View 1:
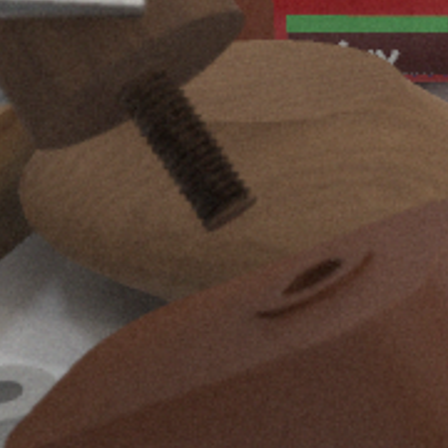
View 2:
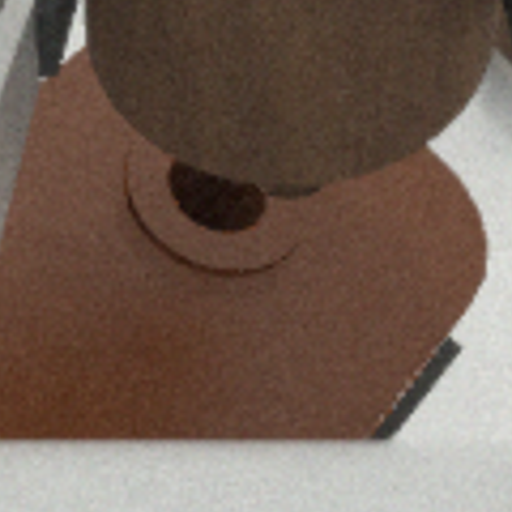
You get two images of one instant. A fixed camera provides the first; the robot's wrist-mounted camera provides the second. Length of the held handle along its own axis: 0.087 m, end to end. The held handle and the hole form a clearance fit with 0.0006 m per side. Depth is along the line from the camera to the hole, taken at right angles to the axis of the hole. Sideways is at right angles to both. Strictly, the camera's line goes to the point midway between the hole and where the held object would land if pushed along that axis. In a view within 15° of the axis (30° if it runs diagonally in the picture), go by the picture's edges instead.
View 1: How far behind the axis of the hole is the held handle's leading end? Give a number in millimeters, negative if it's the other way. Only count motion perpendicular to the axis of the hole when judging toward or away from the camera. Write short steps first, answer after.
View 1: tip at (232,216), hole at (310,276)
View 2: tip at (290,162), hole at (219,186)
Let g be the gap along the axis, d the offset away from view 1's camera, and s the offset to the right in view 1
s ≈ -5.2 mm
In view 1 it looks 11.6 mm out along the axis: 0.97 g + 0.25 d = 11.6
In view 2 it looks 4.2 mm across the axis (right is positive): -0.97 d - 0.25 s = 4.2
Solving: g = 12.7 mm, d = -3.0 mm
Answer: -3.0
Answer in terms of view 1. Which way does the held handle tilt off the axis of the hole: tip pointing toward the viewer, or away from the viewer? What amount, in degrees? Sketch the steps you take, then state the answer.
If it were straight, the held handle would be seen about 79° from end-on
It's seen about 97° from end-on
Its back end leans 97 - 79 = 18° away from the viewer, so its tip points toward the viewer
Answer: Toward, 18°
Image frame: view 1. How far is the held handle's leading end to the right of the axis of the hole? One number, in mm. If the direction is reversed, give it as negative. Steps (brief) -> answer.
Tip at (232,216), hole at (310,276)
Gap along the axis ≈ 12.8 mm
Pushed straight in, it lands at (278,300)
Its miss has a component of 39.4 px to the left
Scale that way ≈ 7.64 px/mm
Offset = 39.4 / 7.64 = 5.2 mm
Answer: -5.2
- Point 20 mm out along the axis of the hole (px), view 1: (239,145)
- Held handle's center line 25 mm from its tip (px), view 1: (124,56)
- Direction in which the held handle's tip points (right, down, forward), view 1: [0.56, 0.83, -0.03]
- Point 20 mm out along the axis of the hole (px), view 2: (291,55)
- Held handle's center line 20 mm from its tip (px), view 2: (290,19)
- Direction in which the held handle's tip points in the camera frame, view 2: [0.00, 0.64, 0.77]
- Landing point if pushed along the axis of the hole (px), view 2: (243,242)
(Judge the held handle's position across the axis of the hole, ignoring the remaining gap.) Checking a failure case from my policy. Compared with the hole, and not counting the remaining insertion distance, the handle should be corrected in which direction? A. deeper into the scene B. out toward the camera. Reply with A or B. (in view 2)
A
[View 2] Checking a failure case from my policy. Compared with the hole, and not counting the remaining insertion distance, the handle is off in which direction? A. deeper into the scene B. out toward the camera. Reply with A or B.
B
